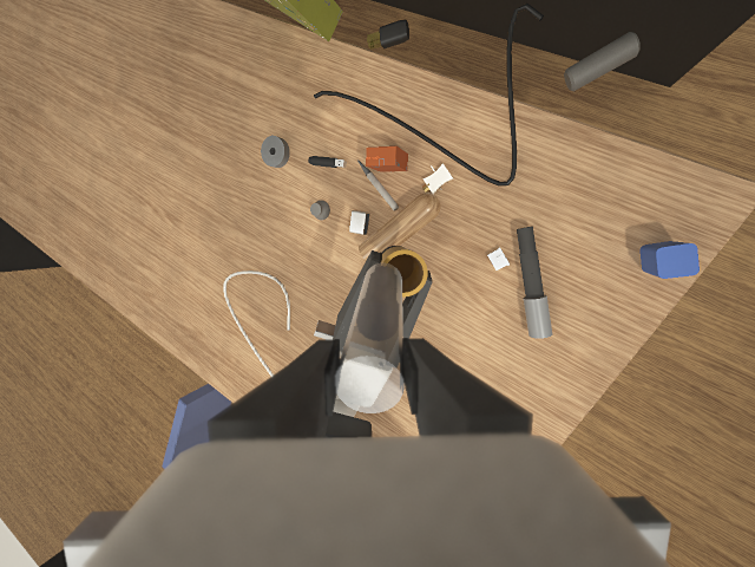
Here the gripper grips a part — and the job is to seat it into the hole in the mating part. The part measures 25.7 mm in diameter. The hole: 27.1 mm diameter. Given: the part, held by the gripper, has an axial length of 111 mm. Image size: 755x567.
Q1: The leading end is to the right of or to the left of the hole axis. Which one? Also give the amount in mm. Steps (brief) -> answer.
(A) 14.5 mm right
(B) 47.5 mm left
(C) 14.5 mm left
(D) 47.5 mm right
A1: Leading end at (383, 280), hole at (404, 273)
Gap along the axis ≈ 2.9 mm
Pushed straight in, it lands at (383, 279)
Its miss has a component of 20.8 px to the left
Scale that way ≈ 1.43 px/mm
Offset = 20.8 / 1.43 = 14.5 mm
Answer: C
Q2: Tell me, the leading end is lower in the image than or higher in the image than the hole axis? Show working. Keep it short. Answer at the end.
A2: Leading end at (383, 280), hole at (404, 273)
Gap along the axis ≈ 2.9 mm
Pushed straight in, it lands at (383, 279)
Its miss has a component of 6.0 px toward the bottom of the picture
Scale that way ≈ 1.42 px/mm
Offset = 6.0 / 1.42 = 4.2 mm
Answer: lower
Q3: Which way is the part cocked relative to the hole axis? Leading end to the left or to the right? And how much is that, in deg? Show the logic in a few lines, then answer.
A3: Leading end at (383, 280)
50 mm back along its center line: (379, 312)
If it were straight, that would be at (387, 294)
The difference has a component of 8.2 px to the left
At about 1.85 px/mm, that's 8.2 / 1.85 = 4.4 mm
Its rear end leans asin(4.4 / 50) = 5° that way, so its leading end points to the right
Answer: 5° right
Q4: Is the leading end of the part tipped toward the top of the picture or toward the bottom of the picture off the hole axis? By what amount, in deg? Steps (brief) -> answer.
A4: Leading end at (383, 280)
50 mm back along its center line: (379, 312)
If it were straight, that would be at (387, 294)
The difference has a component of 18.2 px toward the bottom of the picture
At about 1.81 px/mm, that's 18.2 / 1.81 = 10.1 mm
Its rear end leans asin(10.1 / 50) = 12° that way, so its leading end points toward the top of the picture
Answer: 12° up
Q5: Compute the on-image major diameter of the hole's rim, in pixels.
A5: 39
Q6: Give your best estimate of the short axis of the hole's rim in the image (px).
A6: 38
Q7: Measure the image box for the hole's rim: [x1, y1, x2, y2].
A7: [384, 254, 423, 292]
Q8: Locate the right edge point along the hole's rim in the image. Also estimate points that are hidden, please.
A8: (423, 273)
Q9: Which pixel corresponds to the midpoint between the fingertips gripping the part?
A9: (371, 356)
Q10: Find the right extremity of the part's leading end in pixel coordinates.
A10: (400, 280)
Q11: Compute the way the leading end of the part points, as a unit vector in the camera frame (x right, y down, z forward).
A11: [0.06, -0.36, 0.93]
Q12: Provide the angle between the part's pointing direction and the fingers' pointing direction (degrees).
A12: 13
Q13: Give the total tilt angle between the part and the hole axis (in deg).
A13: 13
